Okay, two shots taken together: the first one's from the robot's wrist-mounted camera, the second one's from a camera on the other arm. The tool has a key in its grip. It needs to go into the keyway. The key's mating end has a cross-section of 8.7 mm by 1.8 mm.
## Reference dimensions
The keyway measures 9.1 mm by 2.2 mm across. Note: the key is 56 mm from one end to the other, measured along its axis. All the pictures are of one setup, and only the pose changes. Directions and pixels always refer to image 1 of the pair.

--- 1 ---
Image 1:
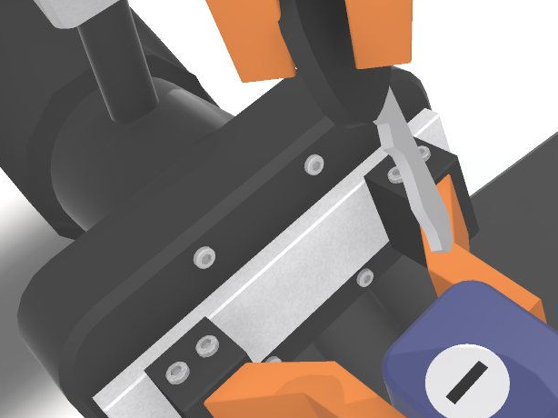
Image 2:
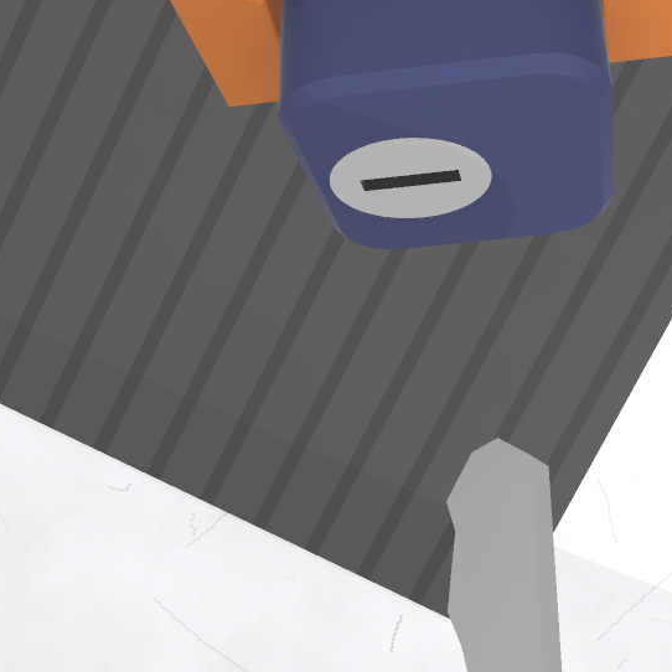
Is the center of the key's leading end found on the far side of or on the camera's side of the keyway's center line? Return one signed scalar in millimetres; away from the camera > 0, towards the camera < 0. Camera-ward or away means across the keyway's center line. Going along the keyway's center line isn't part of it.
9.8
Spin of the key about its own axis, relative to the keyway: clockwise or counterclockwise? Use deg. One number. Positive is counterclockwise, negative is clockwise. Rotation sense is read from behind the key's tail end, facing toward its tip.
37
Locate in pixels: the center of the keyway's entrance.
(467, 382)
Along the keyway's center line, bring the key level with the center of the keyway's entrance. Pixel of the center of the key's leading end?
(459, 332)
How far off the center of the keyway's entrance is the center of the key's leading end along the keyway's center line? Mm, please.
27.6 mm

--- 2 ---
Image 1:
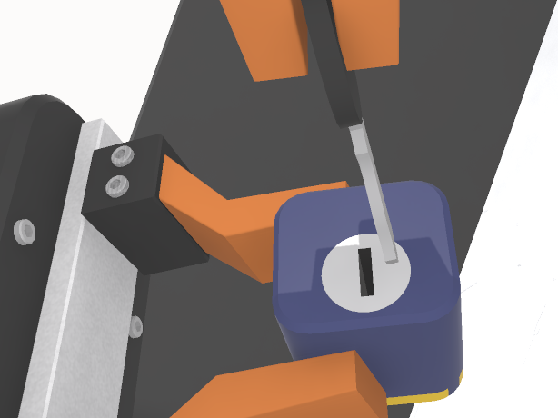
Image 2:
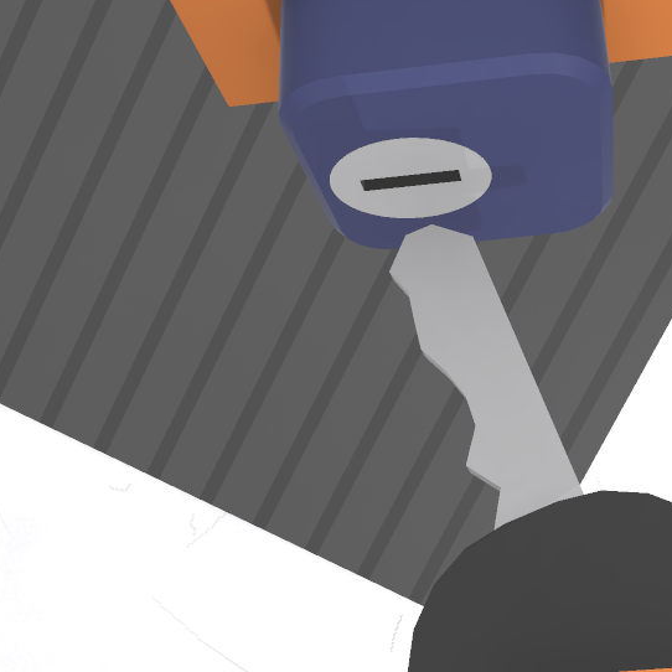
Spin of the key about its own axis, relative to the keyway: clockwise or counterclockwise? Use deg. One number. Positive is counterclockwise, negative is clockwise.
4
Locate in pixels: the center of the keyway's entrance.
(365, 271)
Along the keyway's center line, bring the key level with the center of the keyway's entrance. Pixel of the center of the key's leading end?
(393, 268)
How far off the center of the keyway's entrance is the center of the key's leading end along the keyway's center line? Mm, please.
3.3 mm

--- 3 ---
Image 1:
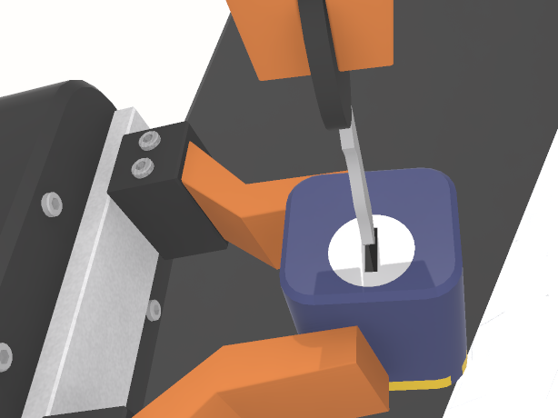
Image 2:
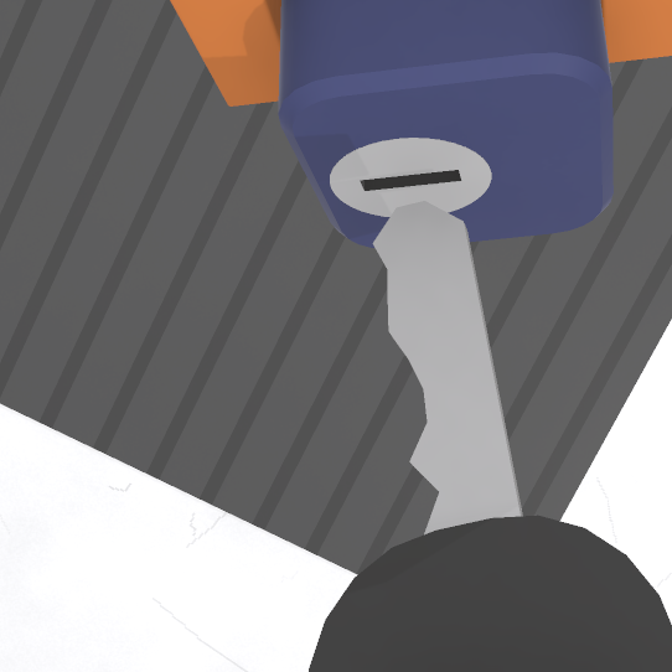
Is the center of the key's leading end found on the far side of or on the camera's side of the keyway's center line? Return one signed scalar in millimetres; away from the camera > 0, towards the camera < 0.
0.1
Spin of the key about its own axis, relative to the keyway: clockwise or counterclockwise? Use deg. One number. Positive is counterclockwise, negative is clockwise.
3
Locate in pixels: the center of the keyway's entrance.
(371, 249)
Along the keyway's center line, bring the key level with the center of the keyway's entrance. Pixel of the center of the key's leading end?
(371, 249)
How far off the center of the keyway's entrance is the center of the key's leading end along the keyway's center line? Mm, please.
3.0 mm

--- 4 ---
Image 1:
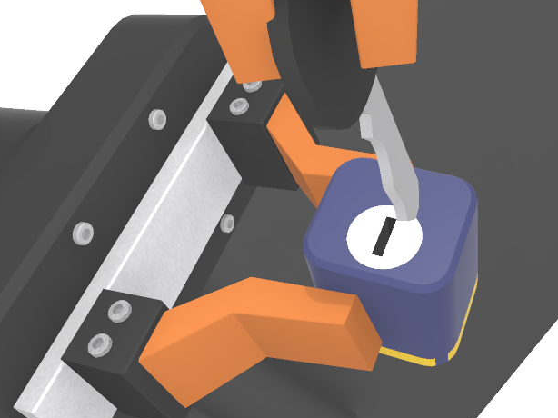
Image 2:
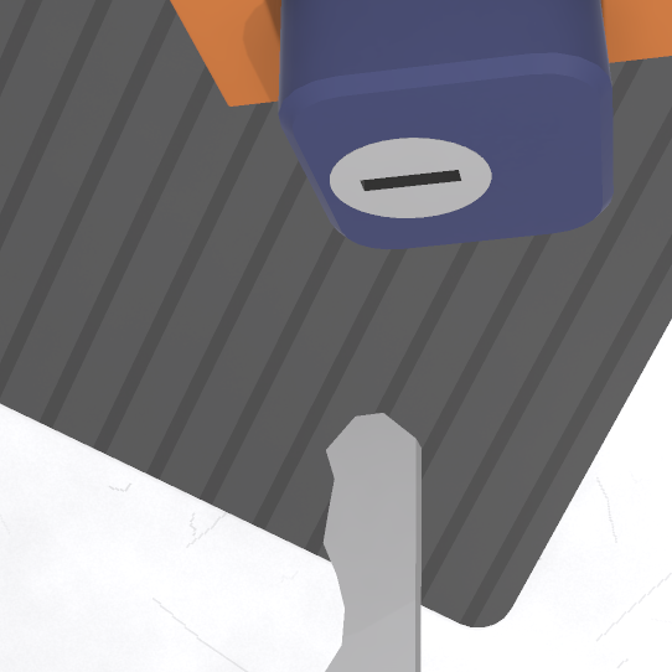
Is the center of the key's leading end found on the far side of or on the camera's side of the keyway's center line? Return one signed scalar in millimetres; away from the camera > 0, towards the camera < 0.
-8.8
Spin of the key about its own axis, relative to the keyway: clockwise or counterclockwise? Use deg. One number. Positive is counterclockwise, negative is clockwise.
5
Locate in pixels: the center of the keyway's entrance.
(384, 236)
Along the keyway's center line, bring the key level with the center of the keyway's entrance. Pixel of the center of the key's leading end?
(418, 271)
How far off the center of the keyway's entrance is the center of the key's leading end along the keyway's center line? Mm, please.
19.4 mm
